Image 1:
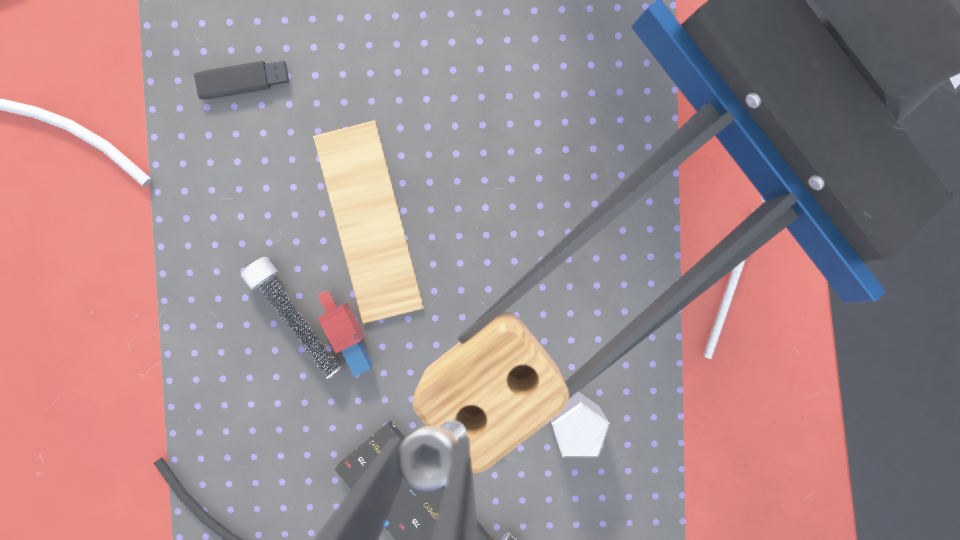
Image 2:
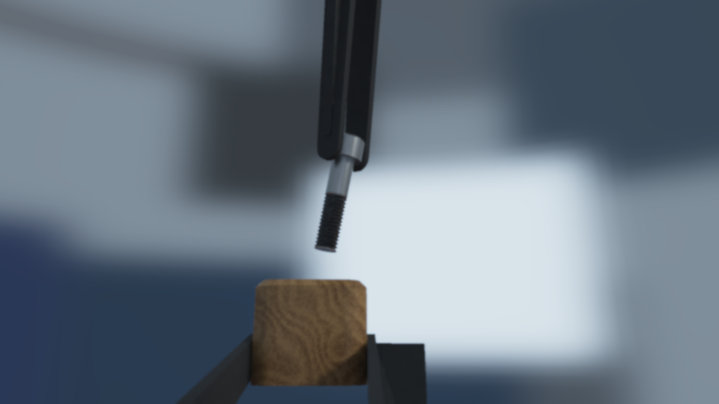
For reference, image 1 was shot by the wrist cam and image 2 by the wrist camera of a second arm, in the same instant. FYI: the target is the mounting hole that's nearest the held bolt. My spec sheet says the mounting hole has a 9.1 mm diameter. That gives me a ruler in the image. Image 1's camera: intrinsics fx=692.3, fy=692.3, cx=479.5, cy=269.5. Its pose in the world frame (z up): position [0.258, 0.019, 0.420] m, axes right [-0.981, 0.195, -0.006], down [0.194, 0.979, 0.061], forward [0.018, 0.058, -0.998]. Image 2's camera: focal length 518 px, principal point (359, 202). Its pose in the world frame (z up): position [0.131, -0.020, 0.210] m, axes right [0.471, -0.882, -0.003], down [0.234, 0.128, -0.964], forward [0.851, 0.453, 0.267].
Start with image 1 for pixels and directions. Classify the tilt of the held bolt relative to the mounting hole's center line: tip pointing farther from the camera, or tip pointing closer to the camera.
Farther

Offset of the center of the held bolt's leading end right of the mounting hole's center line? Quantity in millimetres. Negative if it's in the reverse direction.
-4.4

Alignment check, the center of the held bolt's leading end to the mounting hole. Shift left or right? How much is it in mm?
Right, 4.4 mm
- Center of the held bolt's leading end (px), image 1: (452, 435)
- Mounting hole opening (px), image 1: (471, 420)
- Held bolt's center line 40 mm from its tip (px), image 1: (425, 460)
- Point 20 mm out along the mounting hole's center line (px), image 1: (468, 443)
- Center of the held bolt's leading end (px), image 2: (325, 250)
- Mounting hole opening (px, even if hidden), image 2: (314, 290)
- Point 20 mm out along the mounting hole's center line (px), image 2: (316, 229)
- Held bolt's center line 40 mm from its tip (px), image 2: (347, 139)
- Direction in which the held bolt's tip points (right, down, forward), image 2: [-0.18, 0.96, -0.23]
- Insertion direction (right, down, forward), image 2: [0.00, 0.96, -0.28]
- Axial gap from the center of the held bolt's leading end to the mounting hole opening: 13.6 mm
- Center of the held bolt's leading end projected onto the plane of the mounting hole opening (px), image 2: (324, 291)
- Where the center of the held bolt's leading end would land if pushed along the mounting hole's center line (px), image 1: (455, 420)

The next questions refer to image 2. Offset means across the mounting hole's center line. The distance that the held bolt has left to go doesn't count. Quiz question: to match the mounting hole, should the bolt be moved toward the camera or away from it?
Toward it
